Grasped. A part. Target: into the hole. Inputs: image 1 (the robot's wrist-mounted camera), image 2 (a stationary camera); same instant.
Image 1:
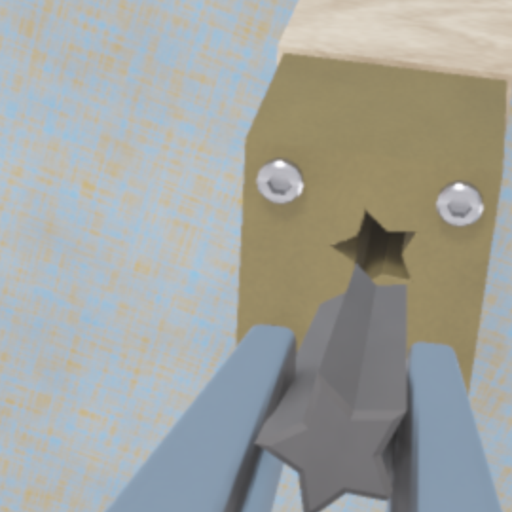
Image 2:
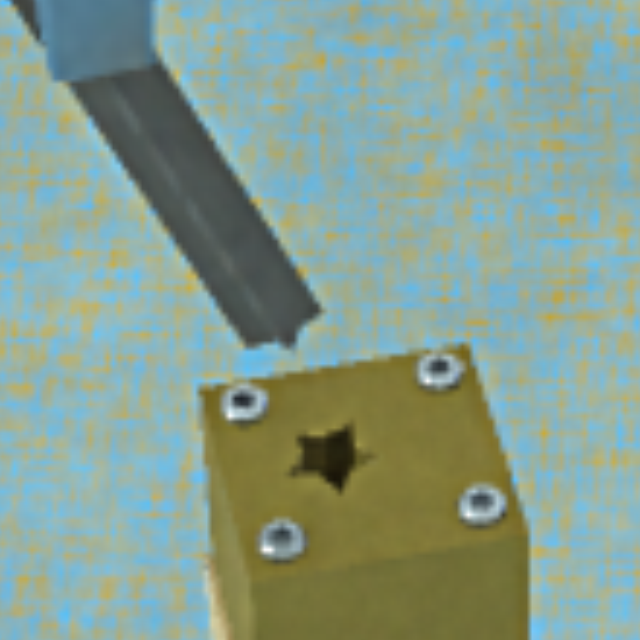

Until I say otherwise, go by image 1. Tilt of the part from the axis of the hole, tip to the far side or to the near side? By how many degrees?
far side, 22 degrees

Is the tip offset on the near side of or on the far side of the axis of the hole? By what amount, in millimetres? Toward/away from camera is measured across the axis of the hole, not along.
near side, 5.4 mm

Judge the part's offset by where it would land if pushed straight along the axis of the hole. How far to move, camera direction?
5.4 mm away from the camera.
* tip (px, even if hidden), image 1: (366, 307)
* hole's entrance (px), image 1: (376, 252)
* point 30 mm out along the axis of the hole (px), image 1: (354, 356)
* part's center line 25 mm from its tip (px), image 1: (360, 336)
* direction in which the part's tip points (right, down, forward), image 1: [0.02, -0.19, 0.98]
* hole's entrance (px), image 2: (330, 455)
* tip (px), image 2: (284, 324)
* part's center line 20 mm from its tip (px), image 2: (221, 228)
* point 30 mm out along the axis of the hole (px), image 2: (324, 301)
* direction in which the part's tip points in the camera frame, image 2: [0.35, 0.54, 0.77]
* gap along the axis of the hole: 26.3 mm
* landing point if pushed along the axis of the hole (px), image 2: (291, 458)
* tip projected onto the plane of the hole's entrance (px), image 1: (384, 220)

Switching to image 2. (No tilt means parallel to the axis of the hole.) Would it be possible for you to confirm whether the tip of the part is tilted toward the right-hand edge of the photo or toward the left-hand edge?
It is tilted toward the right-hand edge.

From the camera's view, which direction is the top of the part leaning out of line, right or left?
Left

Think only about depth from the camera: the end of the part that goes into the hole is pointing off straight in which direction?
Away from the camera

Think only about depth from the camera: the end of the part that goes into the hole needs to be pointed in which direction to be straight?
Toward the camera
